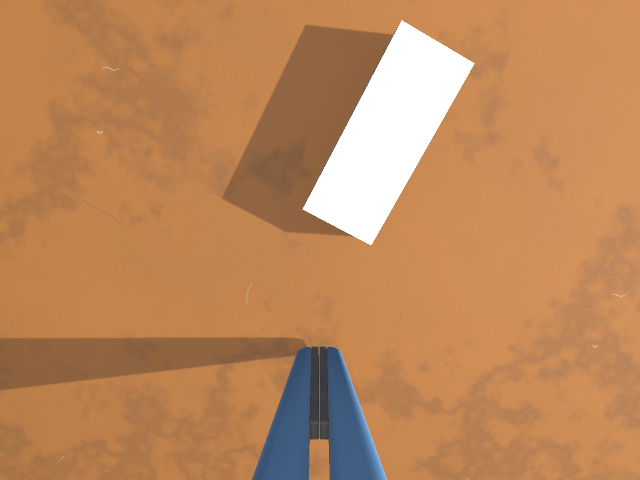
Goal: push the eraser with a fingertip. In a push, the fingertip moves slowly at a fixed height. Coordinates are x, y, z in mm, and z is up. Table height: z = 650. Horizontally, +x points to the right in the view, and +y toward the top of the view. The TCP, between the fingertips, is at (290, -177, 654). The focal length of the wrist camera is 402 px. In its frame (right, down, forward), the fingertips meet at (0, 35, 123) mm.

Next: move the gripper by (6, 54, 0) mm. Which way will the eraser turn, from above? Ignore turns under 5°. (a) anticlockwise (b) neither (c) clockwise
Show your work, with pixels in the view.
The push goes from (319, 353) to (341, 173).
In the view, it goes mostly up.
The center of mass is at (382, 139).
The push's line passes left of the center of mass.
Pushing up, left of the center of mass, turns it clockwise.
Answer: c

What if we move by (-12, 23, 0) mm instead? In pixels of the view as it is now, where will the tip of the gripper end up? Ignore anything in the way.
(278, 279)

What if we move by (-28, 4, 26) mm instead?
(201, 389)
